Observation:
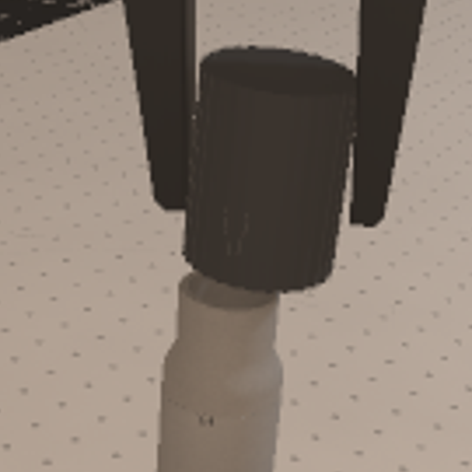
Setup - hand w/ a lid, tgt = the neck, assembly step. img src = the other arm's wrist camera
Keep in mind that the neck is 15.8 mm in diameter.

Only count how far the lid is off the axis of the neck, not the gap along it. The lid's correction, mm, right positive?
-4.0 mm

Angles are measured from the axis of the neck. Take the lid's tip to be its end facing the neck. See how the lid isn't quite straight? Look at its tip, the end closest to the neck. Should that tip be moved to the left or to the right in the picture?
Right

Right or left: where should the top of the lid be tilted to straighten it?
left

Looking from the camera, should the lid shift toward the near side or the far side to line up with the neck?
Far side

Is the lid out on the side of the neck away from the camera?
No
